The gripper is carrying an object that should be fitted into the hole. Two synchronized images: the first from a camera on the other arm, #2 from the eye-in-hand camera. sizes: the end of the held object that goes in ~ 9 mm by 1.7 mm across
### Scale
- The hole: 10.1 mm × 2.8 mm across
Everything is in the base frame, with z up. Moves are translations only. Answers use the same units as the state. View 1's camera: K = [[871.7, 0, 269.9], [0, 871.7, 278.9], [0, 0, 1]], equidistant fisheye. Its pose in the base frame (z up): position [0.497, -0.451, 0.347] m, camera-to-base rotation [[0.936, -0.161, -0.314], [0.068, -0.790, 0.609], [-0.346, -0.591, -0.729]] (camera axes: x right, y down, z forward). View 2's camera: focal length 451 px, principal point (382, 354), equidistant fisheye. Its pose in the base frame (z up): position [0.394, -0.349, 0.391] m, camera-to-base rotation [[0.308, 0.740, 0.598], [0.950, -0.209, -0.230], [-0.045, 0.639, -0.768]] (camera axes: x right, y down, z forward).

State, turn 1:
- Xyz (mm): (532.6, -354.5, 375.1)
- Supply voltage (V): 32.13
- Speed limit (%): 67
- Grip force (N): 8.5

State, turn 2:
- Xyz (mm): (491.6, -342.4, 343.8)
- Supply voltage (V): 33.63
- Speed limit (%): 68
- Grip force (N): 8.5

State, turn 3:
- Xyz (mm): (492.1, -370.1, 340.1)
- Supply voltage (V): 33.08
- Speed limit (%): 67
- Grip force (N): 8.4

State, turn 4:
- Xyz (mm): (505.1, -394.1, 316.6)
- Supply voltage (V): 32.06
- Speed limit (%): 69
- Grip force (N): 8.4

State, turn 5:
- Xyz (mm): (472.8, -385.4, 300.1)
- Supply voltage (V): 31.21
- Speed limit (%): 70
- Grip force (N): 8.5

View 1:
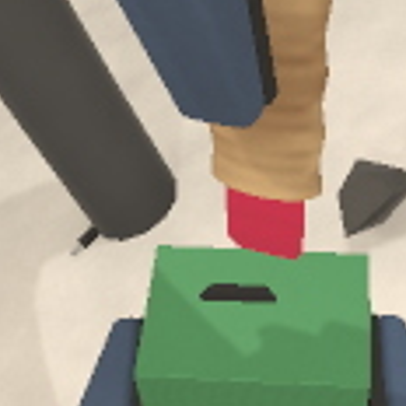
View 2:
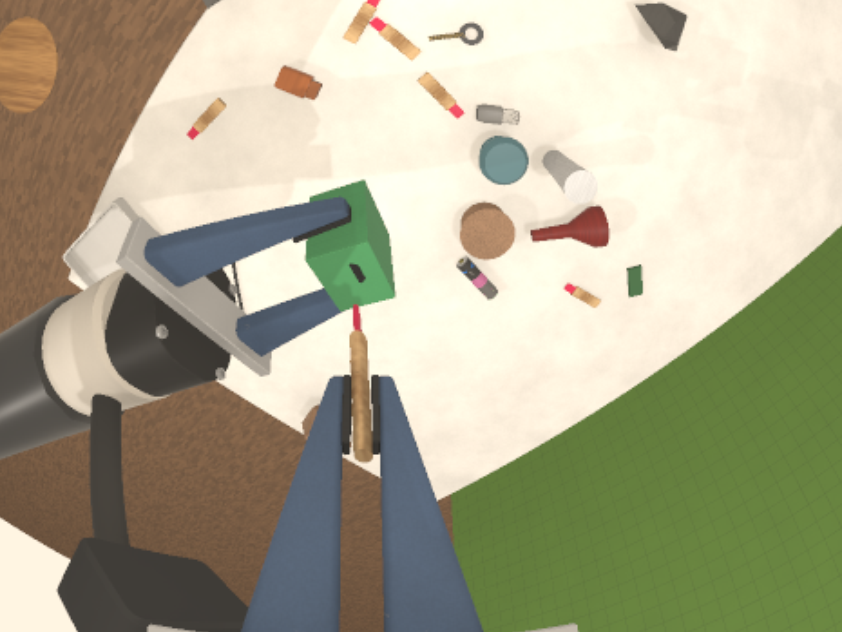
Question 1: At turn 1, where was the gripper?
(532.6, -354.5, 375.1)

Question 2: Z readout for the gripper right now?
300.1

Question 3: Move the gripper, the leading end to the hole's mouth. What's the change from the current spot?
(-7.7, 2.1, -9.6)
